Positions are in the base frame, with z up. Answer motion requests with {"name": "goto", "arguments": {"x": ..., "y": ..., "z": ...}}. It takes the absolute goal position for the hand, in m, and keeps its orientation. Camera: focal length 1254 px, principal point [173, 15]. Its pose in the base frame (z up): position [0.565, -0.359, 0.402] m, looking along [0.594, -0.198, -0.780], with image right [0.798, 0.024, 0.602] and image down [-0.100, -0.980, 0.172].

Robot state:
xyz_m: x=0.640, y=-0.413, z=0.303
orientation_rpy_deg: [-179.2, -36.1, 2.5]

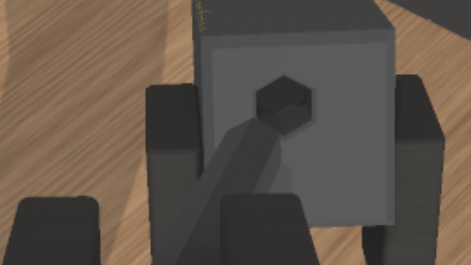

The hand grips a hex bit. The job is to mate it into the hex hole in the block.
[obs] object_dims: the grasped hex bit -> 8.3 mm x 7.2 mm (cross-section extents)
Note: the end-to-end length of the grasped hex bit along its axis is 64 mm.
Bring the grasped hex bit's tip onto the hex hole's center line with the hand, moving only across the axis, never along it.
{"name": "goto", "arguments": {"x": 0.644, "y": -0.411, "z": 0.306}}

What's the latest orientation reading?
[-179.2, -36.1, 2.5]
